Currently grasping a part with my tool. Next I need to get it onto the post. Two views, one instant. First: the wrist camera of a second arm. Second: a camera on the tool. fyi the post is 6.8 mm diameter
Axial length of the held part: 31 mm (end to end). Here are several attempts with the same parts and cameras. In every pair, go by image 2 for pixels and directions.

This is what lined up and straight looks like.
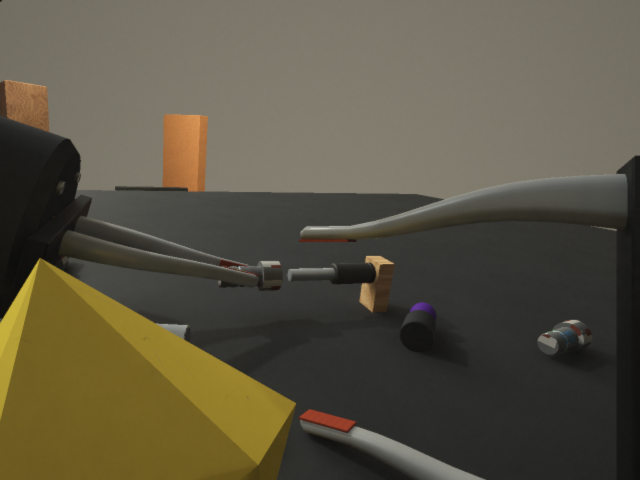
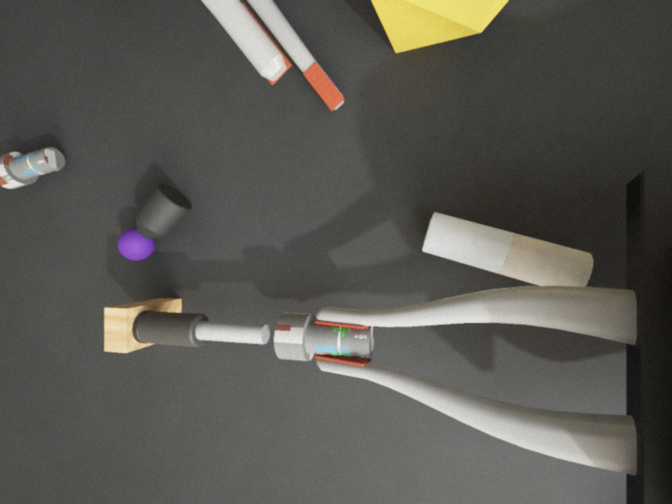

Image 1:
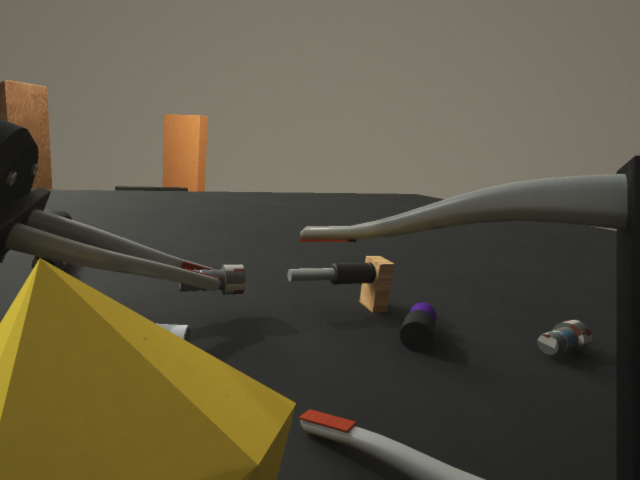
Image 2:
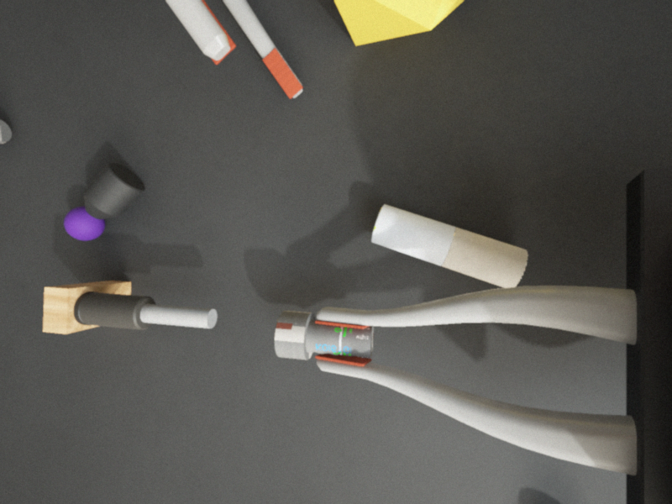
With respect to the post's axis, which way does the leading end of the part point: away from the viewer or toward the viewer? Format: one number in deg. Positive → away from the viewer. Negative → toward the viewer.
0
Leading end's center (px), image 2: (282, 333)
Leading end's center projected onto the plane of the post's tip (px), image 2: (215, 327)
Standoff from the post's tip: 24.9 mm

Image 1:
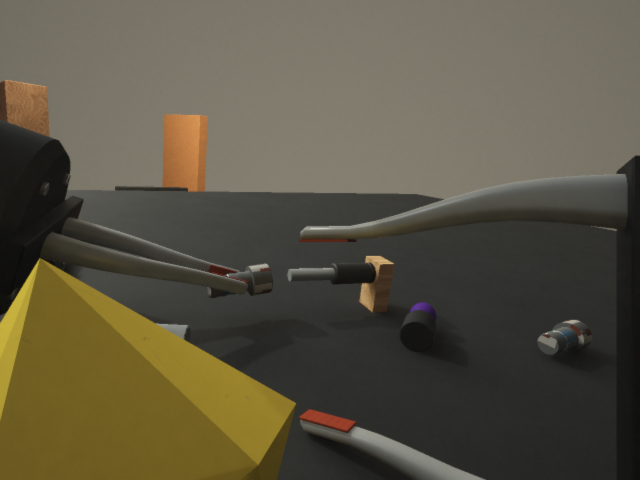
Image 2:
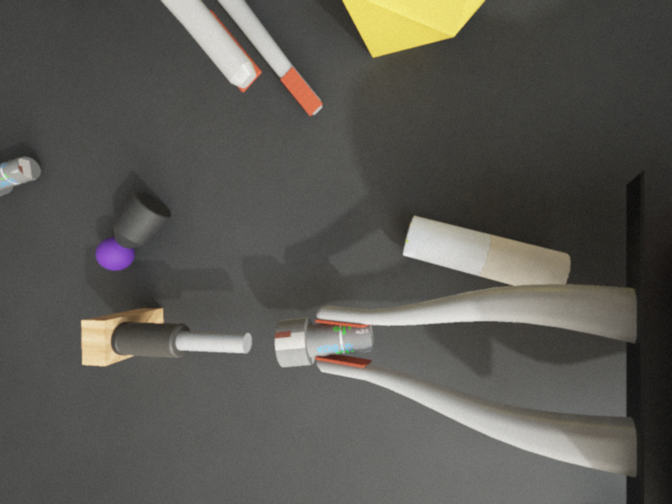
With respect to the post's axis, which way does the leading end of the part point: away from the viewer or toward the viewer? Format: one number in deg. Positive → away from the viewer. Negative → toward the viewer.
-4
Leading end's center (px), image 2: (281, 343)
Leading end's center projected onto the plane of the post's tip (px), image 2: (248, 342)
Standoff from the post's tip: 12.2 mm

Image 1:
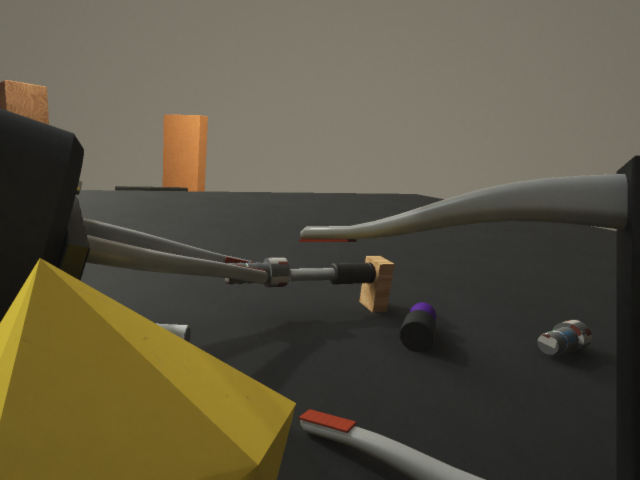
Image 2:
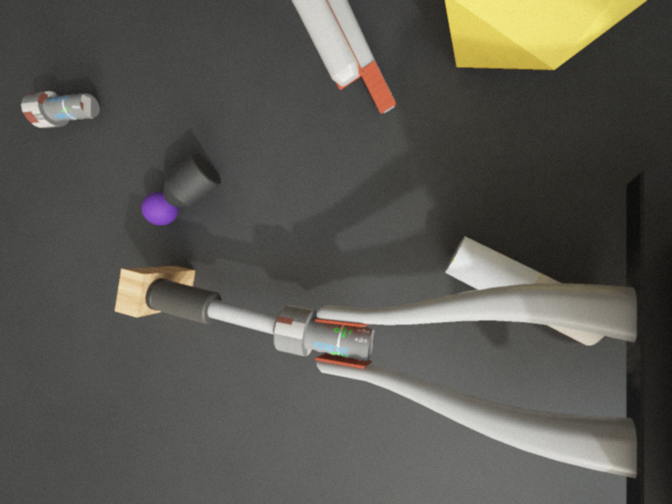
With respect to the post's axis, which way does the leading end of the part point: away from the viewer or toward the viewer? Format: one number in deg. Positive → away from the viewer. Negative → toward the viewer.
+2
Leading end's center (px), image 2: (283, 327)
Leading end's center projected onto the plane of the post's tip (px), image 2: (274, 325)
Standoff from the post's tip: 3.3 mm

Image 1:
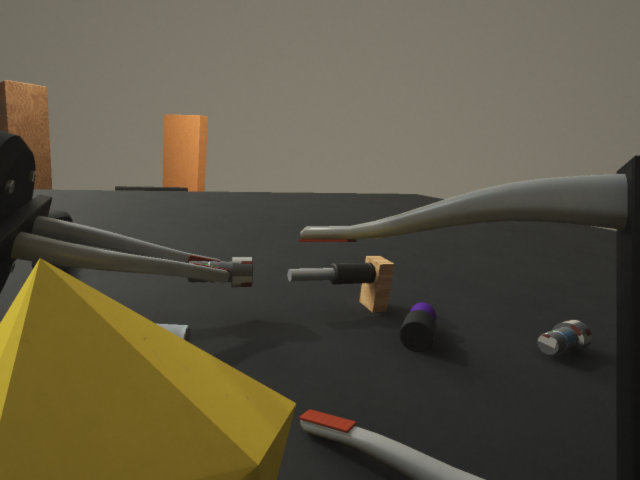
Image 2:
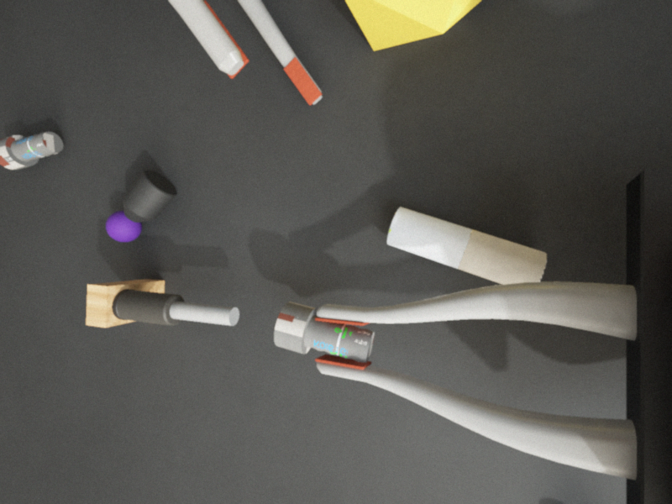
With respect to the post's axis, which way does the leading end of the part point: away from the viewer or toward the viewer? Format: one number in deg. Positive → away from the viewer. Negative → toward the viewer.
-3
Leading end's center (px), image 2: (283, 323)
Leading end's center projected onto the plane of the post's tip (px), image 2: (230, 317)
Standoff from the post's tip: 21.1 mm
